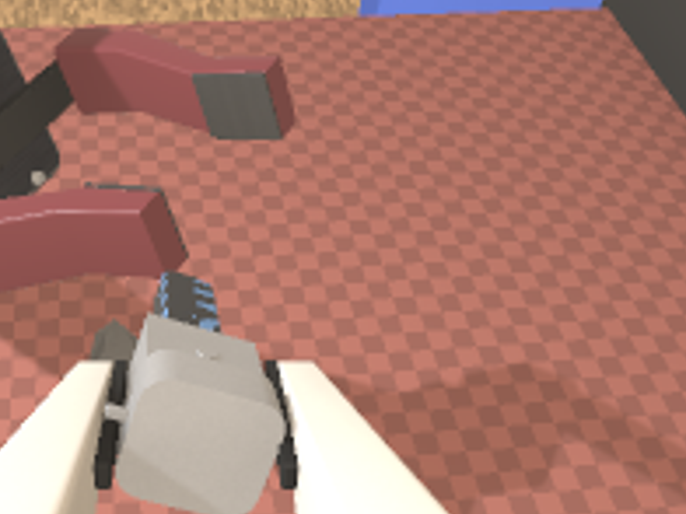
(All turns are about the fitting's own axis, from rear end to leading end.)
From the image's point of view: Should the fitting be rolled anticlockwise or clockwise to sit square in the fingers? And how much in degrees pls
anticlockwise, 18.2°
